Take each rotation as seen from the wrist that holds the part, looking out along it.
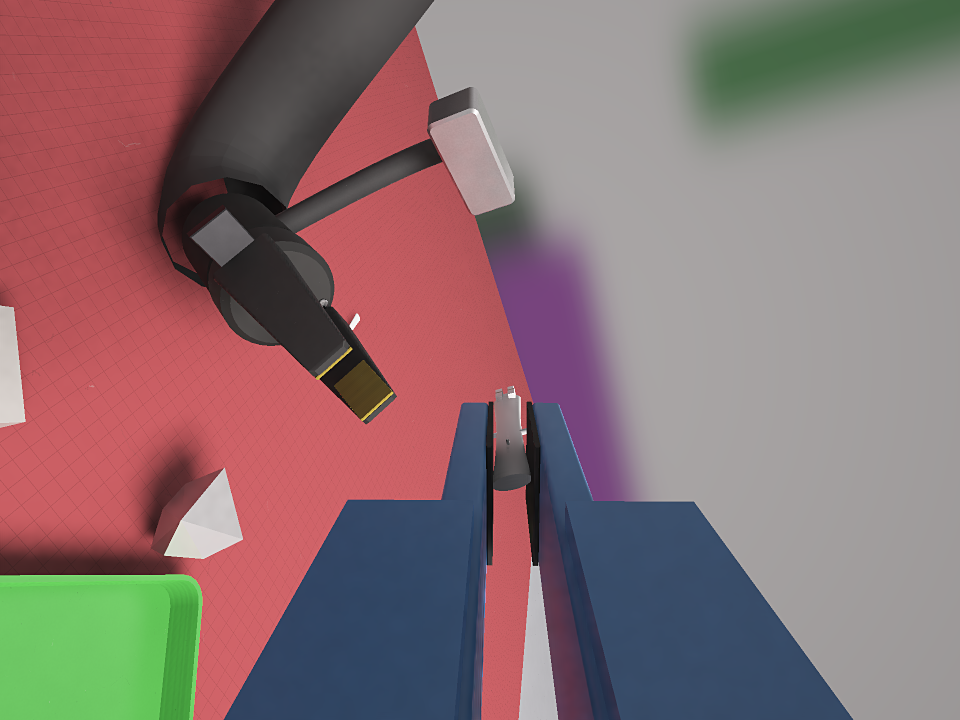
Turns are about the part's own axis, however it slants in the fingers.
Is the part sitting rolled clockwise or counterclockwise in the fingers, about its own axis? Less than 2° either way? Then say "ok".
Counterclockwise
